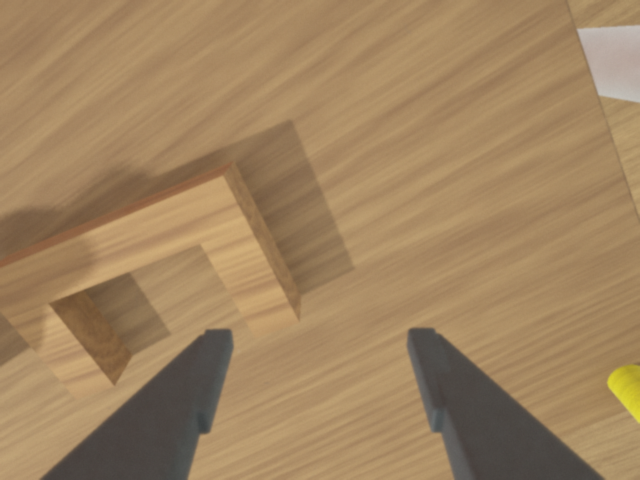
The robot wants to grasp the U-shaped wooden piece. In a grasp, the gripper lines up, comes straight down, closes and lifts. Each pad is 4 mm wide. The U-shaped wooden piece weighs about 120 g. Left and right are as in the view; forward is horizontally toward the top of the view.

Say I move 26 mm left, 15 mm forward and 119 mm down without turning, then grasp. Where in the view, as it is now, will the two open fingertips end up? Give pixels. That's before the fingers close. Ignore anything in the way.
[223, 167] and [314, 166]

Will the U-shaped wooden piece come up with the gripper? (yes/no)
no

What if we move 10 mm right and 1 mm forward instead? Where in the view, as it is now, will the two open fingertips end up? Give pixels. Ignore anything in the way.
[271, 336] and [445, 335]

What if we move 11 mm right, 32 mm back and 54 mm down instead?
[291, 319] and [403, 319]

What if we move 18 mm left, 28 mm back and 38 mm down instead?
[211, 334] and [334, 334]

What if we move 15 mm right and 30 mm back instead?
[293, 418] and [449, 417]
